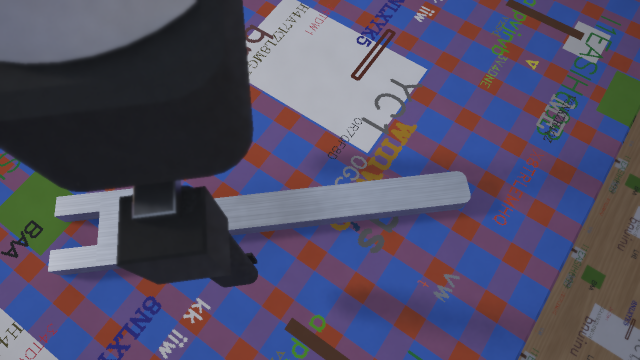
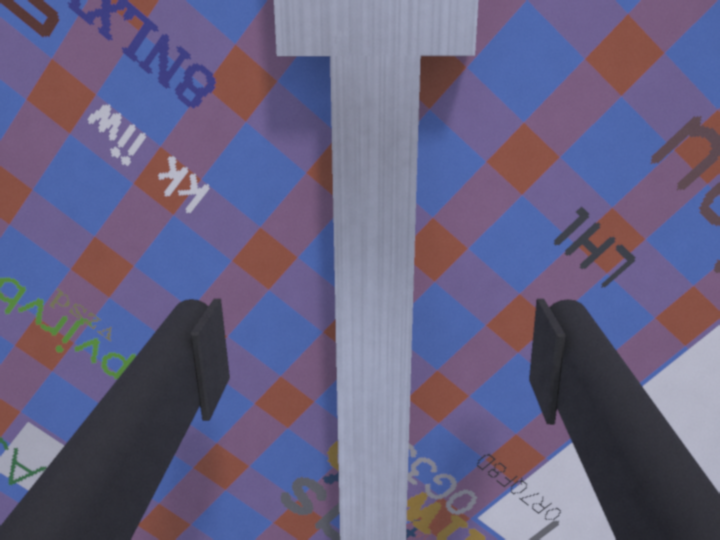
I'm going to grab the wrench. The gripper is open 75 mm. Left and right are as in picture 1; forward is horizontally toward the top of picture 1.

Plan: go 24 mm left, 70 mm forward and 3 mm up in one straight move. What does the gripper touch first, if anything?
Nothing
